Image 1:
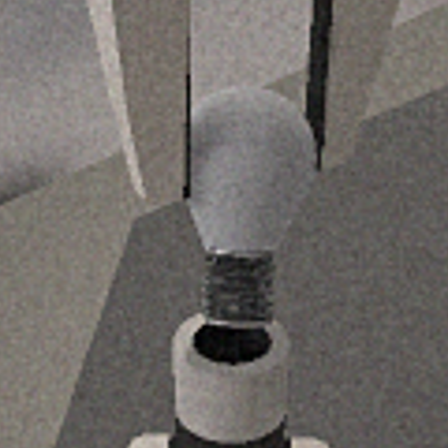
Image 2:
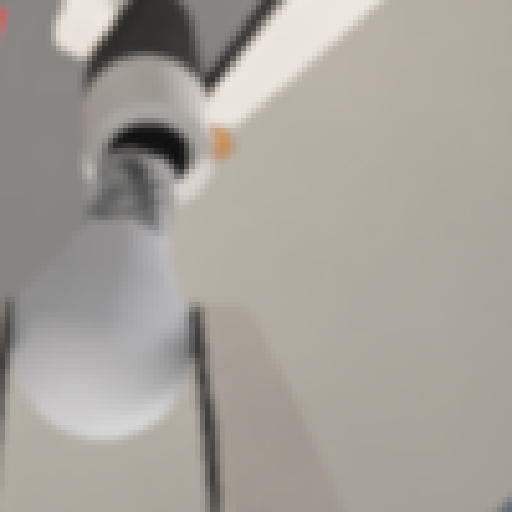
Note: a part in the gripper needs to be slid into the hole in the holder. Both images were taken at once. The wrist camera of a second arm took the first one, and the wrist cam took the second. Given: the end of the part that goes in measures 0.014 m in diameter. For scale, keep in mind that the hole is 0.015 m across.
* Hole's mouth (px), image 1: (231, 340)
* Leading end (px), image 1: (237, 319)
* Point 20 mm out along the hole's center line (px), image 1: (234, 246)
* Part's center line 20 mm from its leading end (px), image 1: (242, 213)
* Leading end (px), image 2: (136, 176)
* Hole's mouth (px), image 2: (148, 157)
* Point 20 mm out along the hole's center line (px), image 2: (153, 234)
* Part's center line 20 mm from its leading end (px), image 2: (114, 280)
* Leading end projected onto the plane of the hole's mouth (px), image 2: (136, 164)
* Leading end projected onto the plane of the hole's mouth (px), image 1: (237, 333)
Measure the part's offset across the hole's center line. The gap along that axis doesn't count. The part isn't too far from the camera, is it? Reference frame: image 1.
Yes, it is.
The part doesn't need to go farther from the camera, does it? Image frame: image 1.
No, it doesn't.
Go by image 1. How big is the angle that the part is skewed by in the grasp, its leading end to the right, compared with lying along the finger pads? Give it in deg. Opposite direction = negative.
-11
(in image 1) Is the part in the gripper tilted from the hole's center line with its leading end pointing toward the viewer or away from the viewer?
Toward
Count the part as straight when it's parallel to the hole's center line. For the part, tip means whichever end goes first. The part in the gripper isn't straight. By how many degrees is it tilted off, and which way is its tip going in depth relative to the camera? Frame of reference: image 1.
20°, tip toward the camera
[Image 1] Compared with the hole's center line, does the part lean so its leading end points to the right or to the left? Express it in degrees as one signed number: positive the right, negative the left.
-1
